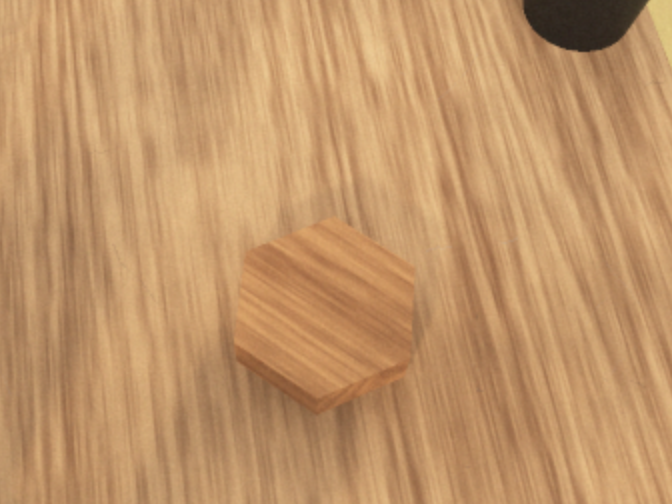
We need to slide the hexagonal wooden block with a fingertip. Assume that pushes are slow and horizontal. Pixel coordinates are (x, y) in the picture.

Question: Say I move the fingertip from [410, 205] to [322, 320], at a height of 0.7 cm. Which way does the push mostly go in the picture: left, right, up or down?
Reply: down

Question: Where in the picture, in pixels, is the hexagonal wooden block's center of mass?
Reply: [325, 314]

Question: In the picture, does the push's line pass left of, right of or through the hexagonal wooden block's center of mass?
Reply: Through it

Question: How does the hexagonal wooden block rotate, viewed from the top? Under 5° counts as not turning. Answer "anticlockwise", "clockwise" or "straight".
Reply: straight
